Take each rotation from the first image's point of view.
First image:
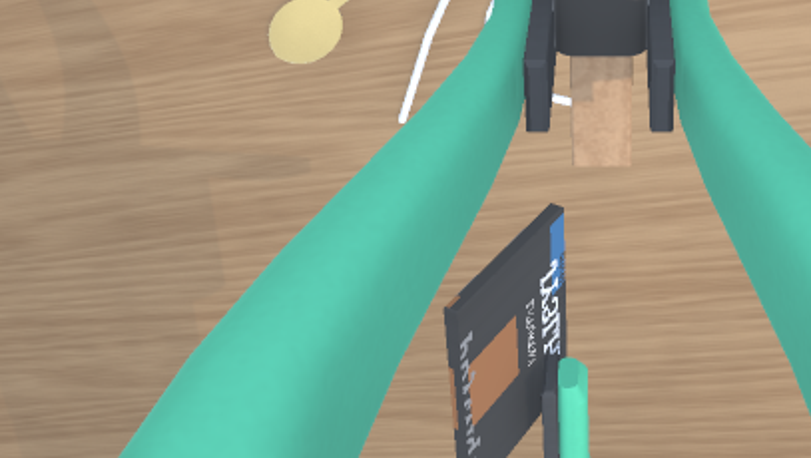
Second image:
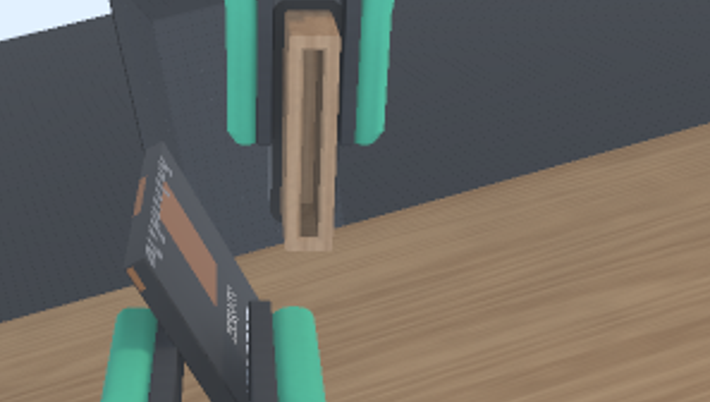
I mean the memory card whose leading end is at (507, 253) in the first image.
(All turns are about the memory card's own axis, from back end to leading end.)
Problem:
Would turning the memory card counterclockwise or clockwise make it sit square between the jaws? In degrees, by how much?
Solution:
29° counterclockwise
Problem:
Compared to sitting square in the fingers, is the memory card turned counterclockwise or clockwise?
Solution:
Clockwise
